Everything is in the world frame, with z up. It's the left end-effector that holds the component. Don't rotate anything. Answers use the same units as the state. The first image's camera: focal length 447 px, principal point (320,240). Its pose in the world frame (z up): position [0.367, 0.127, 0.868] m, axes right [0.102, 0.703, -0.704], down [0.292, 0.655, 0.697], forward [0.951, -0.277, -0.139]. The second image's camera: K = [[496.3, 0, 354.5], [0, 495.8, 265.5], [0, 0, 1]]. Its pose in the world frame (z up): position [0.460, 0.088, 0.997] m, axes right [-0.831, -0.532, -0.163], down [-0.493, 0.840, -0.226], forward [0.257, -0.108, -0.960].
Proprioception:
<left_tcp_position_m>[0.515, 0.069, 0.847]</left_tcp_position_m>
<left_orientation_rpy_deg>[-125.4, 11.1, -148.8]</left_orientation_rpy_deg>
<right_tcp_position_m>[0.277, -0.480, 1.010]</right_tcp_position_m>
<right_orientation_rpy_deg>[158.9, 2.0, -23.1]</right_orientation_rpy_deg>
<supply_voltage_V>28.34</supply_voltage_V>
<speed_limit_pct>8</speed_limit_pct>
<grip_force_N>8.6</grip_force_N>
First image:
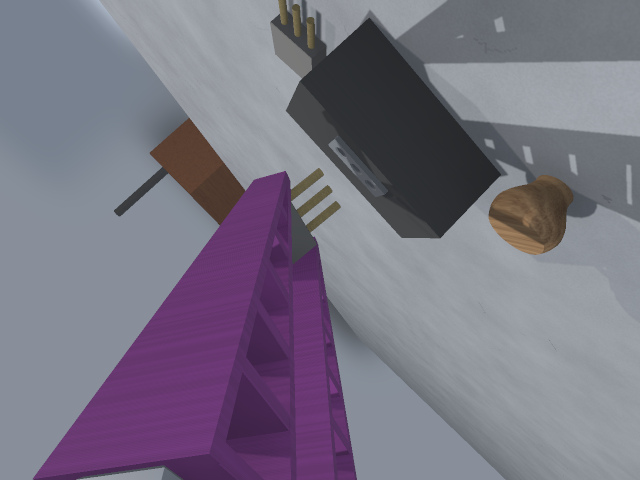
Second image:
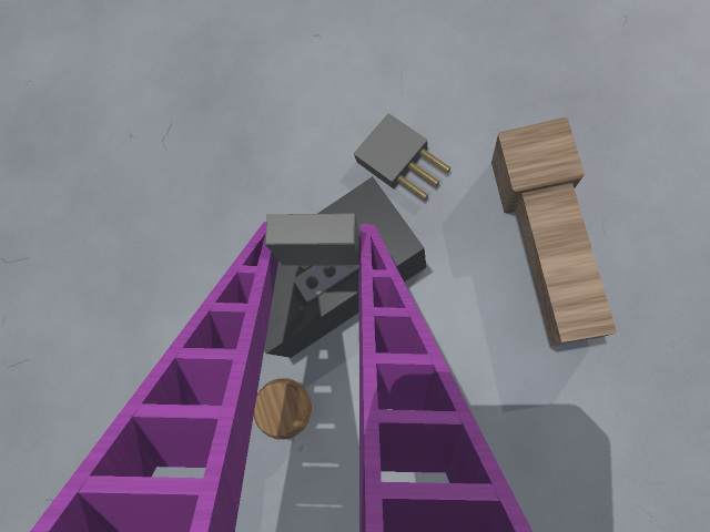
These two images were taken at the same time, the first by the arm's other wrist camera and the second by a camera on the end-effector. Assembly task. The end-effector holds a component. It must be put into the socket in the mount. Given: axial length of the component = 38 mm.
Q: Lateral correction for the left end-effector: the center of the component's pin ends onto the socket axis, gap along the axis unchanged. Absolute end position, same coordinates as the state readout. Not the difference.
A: [0.517, 0.070, 0.847]
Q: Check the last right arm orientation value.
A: [158.9, 2.0, -23.1]
